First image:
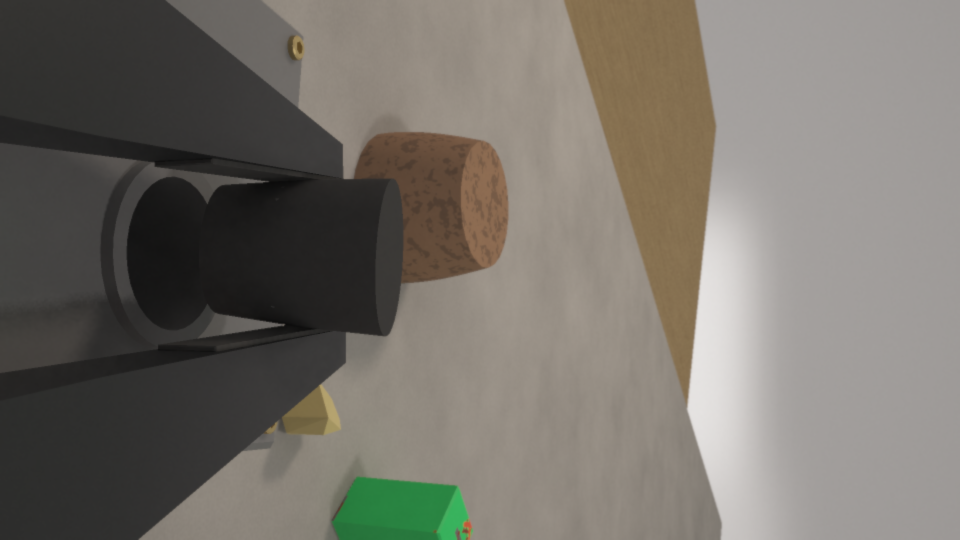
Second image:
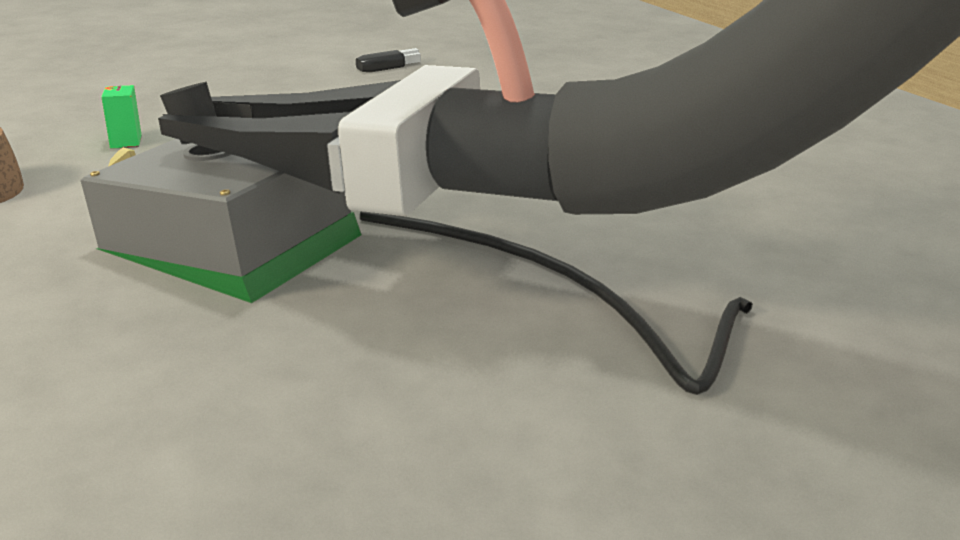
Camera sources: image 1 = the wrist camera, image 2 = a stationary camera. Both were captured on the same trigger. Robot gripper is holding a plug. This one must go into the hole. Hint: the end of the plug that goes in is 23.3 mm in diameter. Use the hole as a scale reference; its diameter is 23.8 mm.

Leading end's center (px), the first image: [223, 249]
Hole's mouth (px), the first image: [176, 253]
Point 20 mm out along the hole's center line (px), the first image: [293, 253]
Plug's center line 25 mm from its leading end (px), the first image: [379, 257]
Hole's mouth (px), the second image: [211, 147]
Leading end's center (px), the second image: [200, 138]
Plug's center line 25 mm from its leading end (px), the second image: [184, 92]
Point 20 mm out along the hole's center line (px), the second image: [203, 110]
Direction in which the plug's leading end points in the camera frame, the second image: [0.26, 0.92, 0.29]
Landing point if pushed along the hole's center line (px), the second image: [202, 147]
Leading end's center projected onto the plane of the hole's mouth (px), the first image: [195, 249]

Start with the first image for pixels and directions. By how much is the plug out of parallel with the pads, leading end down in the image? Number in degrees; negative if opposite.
-3

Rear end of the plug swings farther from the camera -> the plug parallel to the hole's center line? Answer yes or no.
No

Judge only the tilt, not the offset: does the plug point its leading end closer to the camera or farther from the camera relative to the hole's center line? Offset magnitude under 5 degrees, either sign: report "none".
Closer

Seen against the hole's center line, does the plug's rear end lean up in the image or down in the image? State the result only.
Down

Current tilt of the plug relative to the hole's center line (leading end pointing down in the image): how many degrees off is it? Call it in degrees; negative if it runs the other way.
-3

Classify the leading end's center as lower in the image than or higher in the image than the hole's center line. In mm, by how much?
Higher, 1 mm

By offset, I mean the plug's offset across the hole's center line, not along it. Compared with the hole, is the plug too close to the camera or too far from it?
Too far

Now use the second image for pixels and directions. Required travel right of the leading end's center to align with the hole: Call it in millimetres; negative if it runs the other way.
4

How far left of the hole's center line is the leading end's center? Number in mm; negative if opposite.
4

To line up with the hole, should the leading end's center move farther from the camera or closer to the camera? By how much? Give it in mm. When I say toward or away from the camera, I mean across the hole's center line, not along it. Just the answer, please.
Closer, 3 mm

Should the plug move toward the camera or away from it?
toward
